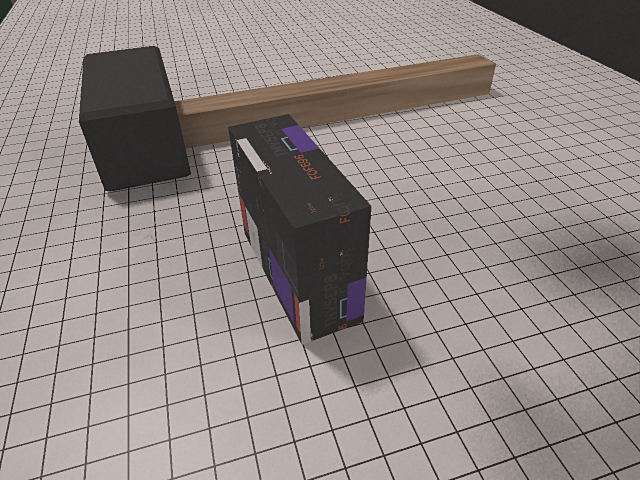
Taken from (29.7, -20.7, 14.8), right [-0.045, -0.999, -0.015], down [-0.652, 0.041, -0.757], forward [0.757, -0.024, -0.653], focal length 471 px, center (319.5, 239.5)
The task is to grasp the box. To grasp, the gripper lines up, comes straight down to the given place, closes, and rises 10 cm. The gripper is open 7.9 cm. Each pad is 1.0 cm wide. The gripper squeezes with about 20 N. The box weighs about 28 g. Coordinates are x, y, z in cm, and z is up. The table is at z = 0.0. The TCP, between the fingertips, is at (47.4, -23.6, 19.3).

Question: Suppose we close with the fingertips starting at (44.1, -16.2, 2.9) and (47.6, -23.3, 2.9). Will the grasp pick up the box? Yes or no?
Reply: Yes
